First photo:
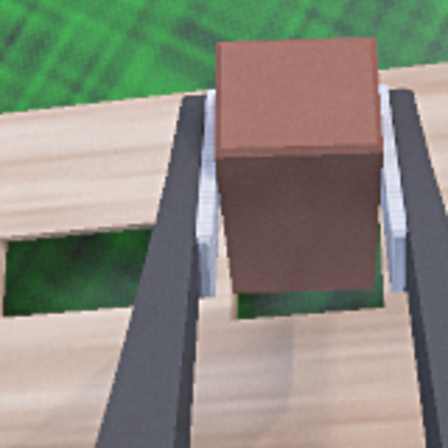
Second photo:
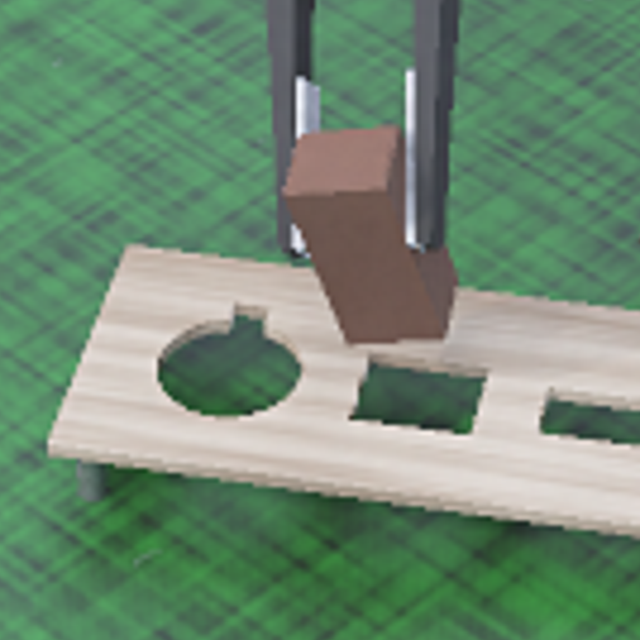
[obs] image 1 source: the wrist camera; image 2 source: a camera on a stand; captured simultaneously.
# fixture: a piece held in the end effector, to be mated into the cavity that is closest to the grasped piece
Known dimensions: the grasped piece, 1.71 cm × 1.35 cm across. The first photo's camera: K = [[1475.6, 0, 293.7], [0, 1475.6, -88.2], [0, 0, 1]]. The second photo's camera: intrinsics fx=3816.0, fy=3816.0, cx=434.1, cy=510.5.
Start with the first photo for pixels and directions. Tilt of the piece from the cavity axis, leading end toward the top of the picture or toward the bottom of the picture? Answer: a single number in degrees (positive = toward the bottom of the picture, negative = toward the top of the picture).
9
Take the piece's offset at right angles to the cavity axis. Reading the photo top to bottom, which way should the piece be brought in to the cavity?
Toward the top
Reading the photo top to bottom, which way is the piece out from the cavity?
Toward the bottom
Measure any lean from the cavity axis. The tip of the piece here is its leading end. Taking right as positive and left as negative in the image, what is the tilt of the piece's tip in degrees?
-13°
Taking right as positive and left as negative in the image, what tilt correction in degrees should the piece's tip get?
13°
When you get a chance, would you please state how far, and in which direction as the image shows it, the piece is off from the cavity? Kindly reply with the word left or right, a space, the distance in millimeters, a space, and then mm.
right 3.2 mm
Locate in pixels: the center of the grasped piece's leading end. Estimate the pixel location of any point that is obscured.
(301, 240)
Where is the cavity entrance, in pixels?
(305, 249)
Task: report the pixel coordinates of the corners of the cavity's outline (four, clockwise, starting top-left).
(230, 194), (377, 179), (384, 308), (231, 320)
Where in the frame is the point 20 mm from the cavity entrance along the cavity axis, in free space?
(265, 209)
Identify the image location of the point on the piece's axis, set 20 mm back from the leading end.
(299, 168)
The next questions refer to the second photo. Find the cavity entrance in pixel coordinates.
(419, 393)
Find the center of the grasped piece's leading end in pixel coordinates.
(404, 314)
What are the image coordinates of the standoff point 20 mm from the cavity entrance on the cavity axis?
(419, 302)
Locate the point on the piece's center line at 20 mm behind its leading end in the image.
(370, 232)
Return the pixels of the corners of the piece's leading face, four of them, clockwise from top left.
(365, 289), (455, 284), (443, 339), (353, 344)
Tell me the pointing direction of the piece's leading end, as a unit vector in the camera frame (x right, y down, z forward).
[0.26, 0.62, 0.74]
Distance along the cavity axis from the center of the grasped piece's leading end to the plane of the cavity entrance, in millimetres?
14.6 mm
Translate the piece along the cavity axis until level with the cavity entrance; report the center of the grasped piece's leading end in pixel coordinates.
(405, 380)
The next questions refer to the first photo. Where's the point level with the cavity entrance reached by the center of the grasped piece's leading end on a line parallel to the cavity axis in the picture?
(328, 267)
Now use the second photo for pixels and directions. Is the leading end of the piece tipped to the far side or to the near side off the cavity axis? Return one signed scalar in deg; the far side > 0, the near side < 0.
6
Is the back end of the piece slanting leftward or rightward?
It slants leftward.
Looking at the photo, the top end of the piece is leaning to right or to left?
left
